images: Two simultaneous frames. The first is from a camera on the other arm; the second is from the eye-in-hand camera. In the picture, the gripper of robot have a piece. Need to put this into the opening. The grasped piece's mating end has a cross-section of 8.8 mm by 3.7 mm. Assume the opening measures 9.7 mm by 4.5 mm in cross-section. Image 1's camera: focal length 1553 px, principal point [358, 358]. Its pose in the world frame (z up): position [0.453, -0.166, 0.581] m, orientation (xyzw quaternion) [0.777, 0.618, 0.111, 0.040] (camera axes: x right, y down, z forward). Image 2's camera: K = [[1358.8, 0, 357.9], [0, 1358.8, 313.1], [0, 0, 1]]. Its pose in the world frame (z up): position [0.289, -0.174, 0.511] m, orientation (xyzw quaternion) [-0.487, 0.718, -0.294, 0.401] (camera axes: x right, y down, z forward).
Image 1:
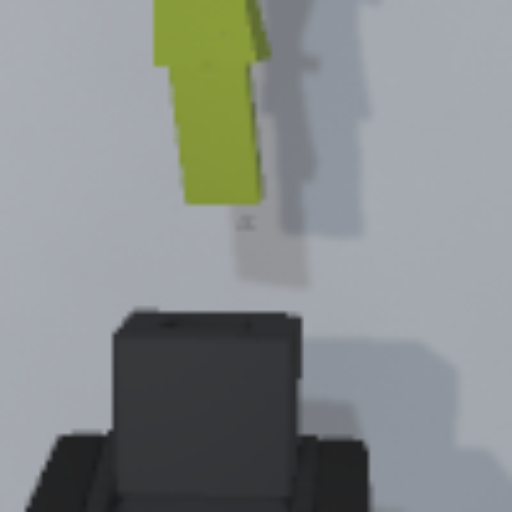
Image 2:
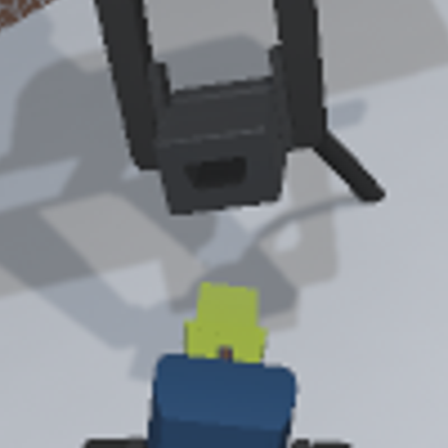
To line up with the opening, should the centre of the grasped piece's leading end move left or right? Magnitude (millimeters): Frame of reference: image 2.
5.8 mm left

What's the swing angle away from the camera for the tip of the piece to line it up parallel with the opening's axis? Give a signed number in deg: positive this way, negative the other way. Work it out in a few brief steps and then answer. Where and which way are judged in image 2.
If it were straight, the piece would be seen about 31° from end-on
It's seen about 23° from end-on
Its tail end leans 31 - 23 = 8° toward the camera, so its tip points away from the camera
Final answer: -8

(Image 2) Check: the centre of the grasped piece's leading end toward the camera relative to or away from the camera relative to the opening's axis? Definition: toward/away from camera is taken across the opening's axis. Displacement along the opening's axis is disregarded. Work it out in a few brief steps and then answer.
Image 2: tip at [228, 296], opening at [217, 174]
Image 1: tip at [228, 200], opening at [209, 323]
Let g be the gap along the axis, d the offset away from image 2's camera, and s the offset to the right in image 2
s ≈ 5.8 mm
In image 2 it looks 17.3 mm out along the axis: 0.44 g + 0.9 d - 0.03 s = 17.3
In image 1 it looks 13.2 mm out along the axis: 0.98 g + 0.18 d + 0.1 s = 13.2
Solving: g = 10.2 mm, d = 14.4 mm
Final answer: away

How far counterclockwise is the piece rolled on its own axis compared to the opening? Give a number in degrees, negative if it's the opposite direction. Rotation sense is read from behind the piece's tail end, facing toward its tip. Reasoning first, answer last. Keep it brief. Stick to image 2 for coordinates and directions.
Across its tip, its midline runs from [201, 293] to [255, 299]
Matched to the opening, that would run from [201, 300] to [254, 291]
So it's rolled about 18° clockwise
Final answer: -18
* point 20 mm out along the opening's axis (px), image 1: [208, 118]
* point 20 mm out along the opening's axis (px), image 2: [201, 235]
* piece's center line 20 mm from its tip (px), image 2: [224, 352]
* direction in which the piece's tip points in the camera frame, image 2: [-0.06, -0.40, 0.92]
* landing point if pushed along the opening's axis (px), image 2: [234, 263]
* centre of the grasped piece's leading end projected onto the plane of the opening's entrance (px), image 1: [228, 294]
